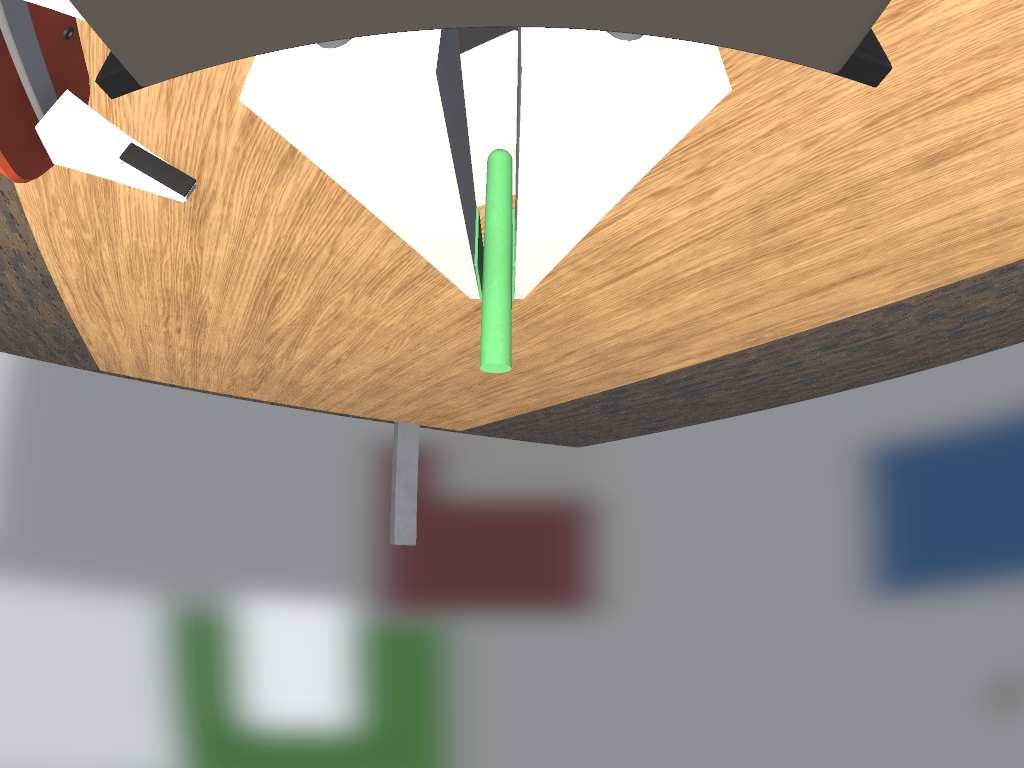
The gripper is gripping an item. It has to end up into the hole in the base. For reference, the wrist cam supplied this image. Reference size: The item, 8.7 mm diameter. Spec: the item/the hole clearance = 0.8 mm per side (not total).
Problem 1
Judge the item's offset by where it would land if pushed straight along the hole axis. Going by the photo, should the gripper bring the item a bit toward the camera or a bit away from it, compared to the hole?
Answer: A bit away from the camera, 4.0 mm.
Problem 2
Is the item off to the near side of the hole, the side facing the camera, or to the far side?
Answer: near
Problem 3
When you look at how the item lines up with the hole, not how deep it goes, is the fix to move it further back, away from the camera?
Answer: Yes
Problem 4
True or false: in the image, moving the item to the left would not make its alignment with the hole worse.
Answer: False
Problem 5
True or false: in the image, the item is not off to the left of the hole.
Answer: False
